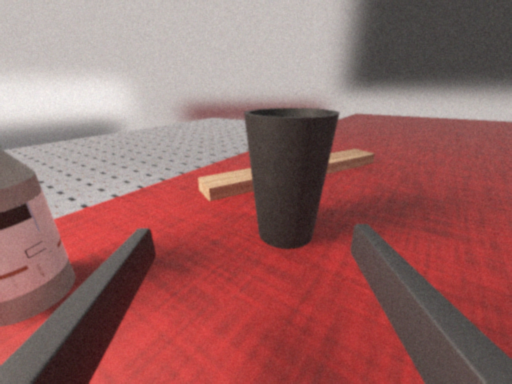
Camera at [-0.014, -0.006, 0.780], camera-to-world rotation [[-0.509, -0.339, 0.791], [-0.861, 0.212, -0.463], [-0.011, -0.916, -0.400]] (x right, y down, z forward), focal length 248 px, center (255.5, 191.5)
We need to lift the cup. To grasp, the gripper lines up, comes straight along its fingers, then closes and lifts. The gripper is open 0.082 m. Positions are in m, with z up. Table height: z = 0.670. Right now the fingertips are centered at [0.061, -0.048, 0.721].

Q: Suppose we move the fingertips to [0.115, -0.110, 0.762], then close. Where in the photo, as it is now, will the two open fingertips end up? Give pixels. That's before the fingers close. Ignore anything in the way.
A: [229, 116] and [358, 114]

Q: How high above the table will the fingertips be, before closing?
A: 0.092 m

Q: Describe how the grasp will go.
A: It's held firmly, and lifts cleanly.
